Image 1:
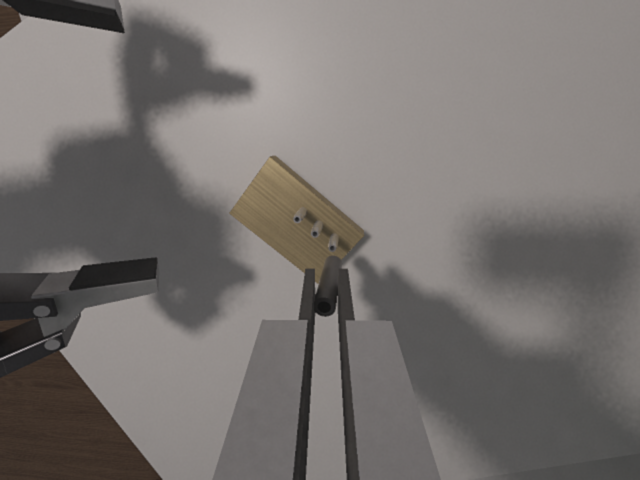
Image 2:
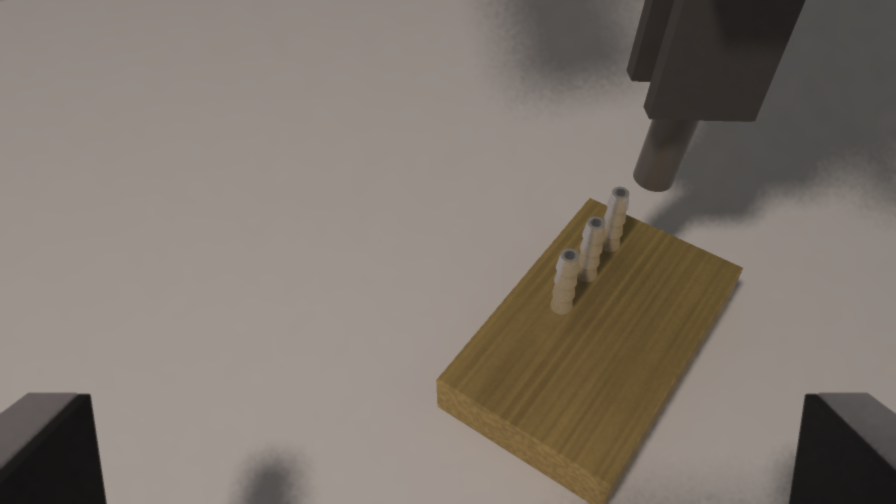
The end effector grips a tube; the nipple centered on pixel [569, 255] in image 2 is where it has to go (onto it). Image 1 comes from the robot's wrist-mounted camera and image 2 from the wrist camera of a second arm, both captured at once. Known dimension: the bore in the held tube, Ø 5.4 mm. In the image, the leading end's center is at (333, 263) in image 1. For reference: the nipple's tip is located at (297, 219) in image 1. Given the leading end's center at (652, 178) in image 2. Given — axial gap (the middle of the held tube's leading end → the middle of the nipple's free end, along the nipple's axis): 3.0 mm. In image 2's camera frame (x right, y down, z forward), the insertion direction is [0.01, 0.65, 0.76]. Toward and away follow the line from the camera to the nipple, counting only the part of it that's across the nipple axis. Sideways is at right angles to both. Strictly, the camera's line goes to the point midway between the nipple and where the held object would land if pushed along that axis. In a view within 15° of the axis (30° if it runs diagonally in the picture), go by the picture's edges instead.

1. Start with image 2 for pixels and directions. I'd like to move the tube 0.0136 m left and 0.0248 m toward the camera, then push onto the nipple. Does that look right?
Not yet. Tilt the tube's rear end 5 degrees left, pivoting on its leading end. Then make that move, and push it straight on.
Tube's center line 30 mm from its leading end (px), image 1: (326, 297)
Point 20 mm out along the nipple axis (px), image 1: (288, 231)
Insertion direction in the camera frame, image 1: [0.12, -0.32, 0.94]
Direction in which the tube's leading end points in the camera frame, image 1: [0.14, -0.39, 0.91]
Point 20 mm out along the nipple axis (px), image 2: (581, 185)
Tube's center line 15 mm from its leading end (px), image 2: (672, 126)
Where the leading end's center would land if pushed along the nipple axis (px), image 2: (650, 188)
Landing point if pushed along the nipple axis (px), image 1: (333, 261)
